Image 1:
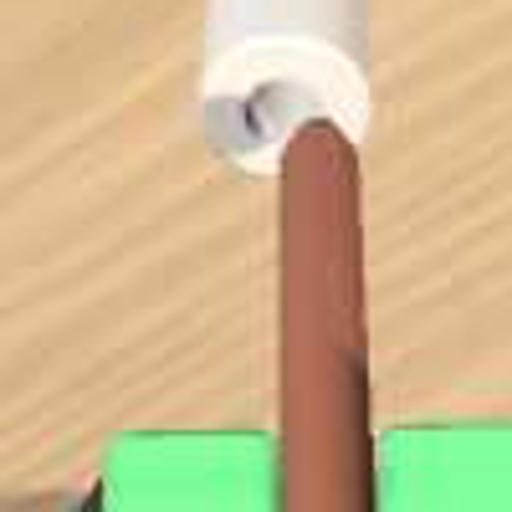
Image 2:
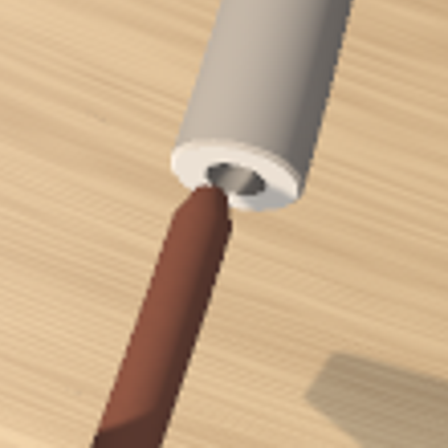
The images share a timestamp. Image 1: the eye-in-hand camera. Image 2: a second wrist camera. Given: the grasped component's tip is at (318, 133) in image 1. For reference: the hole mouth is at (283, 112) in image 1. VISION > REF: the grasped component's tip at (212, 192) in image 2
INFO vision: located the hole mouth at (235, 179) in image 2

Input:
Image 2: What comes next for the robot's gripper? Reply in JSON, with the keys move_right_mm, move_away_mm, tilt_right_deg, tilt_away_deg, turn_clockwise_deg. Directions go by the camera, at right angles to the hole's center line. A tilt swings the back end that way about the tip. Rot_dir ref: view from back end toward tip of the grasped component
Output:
{"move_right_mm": 1.4, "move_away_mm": 1.6, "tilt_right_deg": 0, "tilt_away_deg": 2, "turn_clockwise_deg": 0}
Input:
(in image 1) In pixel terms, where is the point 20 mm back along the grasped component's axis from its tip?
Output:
(324, 363)
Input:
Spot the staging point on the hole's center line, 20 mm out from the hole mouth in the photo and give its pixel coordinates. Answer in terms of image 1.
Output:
(275, 329)
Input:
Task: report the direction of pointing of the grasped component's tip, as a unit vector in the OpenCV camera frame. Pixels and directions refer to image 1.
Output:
[-0.03, -0.74, 0.67]
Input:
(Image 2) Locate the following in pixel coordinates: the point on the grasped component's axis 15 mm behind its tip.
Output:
(155, 364)
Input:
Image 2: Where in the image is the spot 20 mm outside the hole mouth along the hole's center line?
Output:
(161, 409)
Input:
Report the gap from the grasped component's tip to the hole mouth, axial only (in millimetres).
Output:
2
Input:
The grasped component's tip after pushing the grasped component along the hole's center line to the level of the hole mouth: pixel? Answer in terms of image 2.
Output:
(220, 166)
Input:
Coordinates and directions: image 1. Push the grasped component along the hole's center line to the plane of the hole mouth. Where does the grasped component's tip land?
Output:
(319, 110)
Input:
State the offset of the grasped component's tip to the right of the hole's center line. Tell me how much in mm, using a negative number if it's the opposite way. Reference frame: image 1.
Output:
2
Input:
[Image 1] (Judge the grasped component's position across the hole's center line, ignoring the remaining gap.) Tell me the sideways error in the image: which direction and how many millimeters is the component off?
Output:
Right, 2 mm
